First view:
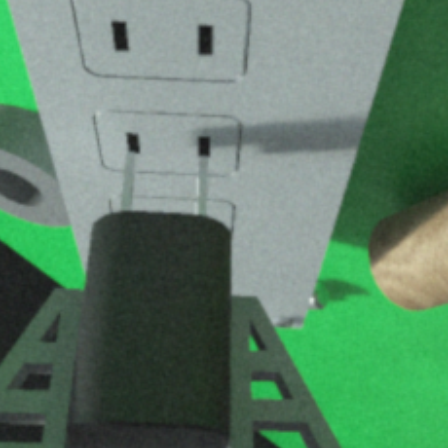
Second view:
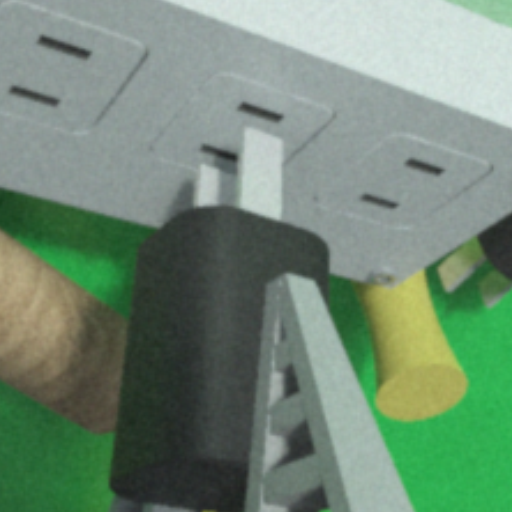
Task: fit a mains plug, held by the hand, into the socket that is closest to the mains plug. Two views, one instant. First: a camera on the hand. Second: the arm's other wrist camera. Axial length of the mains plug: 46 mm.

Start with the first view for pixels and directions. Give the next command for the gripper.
Twist the mains plug 4 degrees counterclockwise, as seen from its back end. Then guide it straight in.
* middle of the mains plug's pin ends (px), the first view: (166, 162)
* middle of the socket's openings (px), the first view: (168, 145)
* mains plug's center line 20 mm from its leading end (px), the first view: (159, 269)
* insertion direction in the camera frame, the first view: [0.04, -0.80, 0.60]
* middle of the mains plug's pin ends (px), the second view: (238, 152)
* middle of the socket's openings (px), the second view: (240, 133)
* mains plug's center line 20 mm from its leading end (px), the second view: (231, 279)
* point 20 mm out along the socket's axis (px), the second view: (234, 255)
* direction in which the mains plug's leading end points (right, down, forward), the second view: [0.01, -0.79, 0.61]
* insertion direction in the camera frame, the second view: [0.00, -0.78, 0.62]
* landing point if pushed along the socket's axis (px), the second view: (239, 133)
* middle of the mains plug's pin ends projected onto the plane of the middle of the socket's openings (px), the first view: (168, 145)
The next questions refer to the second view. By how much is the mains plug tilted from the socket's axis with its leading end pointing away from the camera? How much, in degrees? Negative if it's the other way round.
-1
